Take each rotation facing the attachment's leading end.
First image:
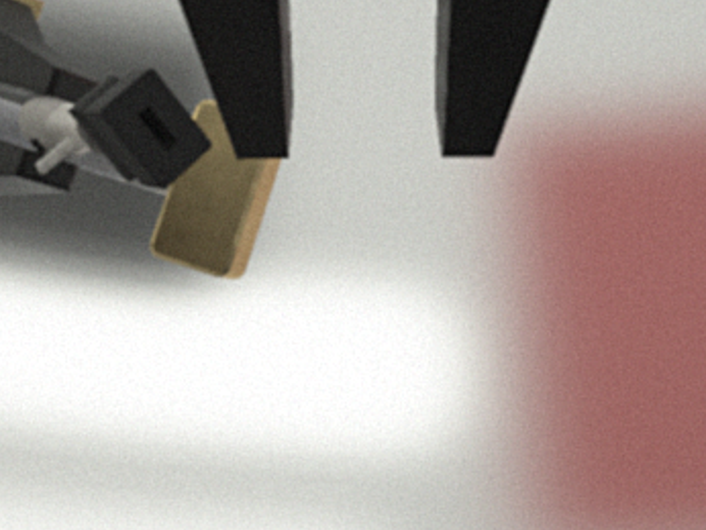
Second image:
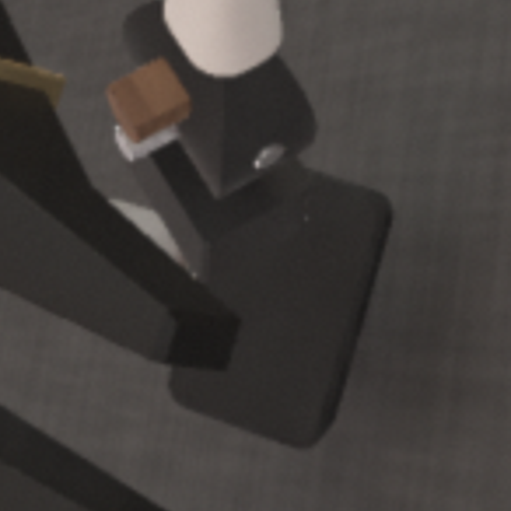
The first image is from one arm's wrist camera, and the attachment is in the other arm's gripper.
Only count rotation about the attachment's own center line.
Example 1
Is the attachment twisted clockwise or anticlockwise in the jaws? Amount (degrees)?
Clockwise, 31.1 degrees
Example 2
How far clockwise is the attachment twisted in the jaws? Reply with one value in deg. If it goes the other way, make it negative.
31.1
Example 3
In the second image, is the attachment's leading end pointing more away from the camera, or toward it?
Away
